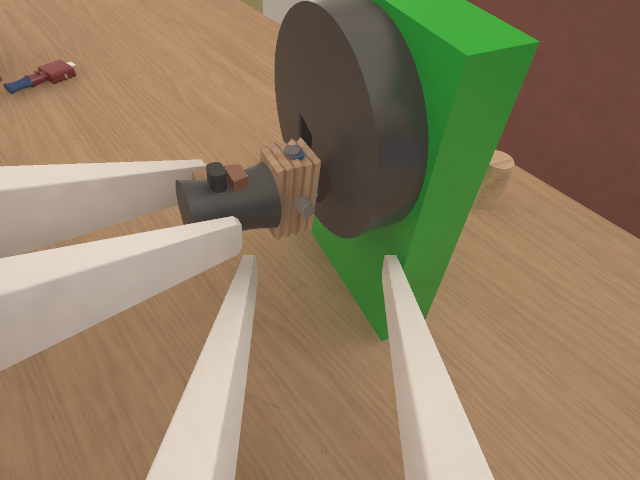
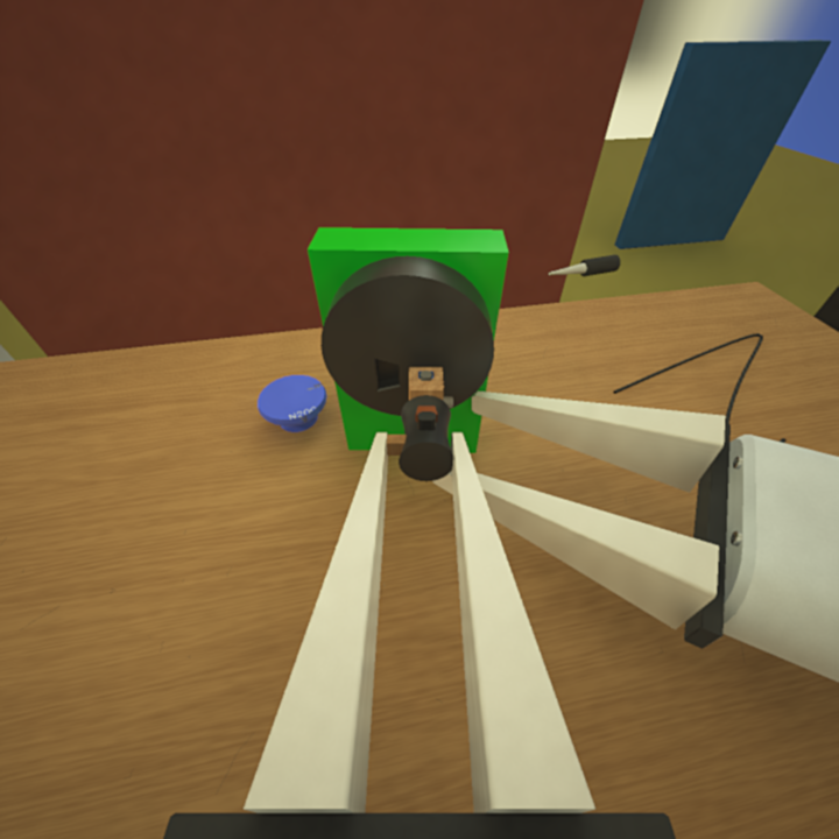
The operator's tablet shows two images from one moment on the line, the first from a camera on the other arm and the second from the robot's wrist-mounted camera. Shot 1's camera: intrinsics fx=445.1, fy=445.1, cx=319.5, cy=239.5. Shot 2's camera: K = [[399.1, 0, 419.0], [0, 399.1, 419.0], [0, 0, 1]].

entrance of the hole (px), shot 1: (304, 142)
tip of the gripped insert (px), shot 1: (323, 181)
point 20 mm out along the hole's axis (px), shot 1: (251, 154)
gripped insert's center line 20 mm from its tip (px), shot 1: (269, 195)
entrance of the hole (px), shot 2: (387, 375)
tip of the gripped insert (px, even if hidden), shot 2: (425, 385)
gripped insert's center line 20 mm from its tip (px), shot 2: (425, 414)
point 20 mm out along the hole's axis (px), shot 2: (383, 406)
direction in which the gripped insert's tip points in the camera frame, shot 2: [0.00, -0.68, 0.74]
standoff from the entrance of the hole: 0.7 mm
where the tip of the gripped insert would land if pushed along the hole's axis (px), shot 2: (425, 384)
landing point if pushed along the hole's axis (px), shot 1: (325, 181)

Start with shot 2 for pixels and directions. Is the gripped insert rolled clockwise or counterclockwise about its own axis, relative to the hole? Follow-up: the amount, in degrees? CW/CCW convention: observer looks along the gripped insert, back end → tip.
0.0°

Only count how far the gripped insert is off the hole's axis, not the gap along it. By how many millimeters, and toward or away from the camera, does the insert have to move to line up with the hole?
3.2 mm toward the camera.

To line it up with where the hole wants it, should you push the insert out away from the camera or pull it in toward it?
Pull in

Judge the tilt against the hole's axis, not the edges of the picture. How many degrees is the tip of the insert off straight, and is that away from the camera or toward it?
3.9°, away from the camera

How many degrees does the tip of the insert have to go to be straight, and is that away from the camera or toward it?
3.9°, toward the camera

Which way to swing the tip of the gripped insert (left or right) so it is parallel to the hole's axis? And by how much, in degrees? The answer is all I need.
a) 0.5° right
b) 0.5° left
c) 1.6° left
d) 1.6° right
d
